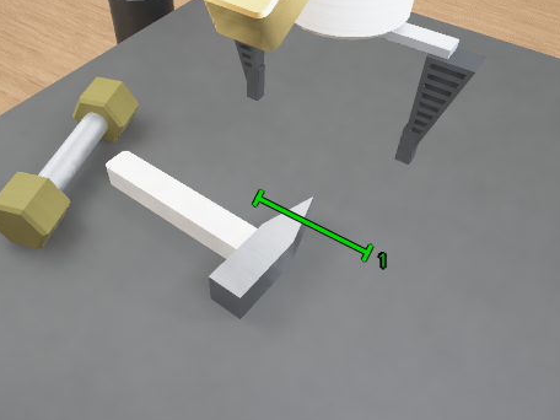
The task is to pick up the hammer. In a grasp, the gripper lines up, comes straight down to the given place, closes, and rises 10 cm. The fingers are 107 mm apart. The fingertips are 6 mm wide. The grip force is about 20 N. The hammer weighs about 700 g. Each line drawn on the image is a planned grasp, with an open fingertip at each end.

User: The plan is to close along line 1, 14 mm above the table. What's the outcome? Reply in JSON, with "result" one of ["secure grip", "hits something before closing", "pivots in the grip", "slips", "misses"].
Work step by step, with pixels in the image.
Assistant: Open fingertips: (258, 197) and (367, 252)
Way in: clear.
The fingers overlap it by 16 mm from their tips.
Width at the pads: 9 mm
Once gripped, the pads press on it about 15° from head-on.
Weight: about 700 g
Center of mass: (255, 254), 55 mm horizontally from the middle of where it's gripped
That's more twist than the pads can resist.
Answer: {"result": "pivots in the grip"}
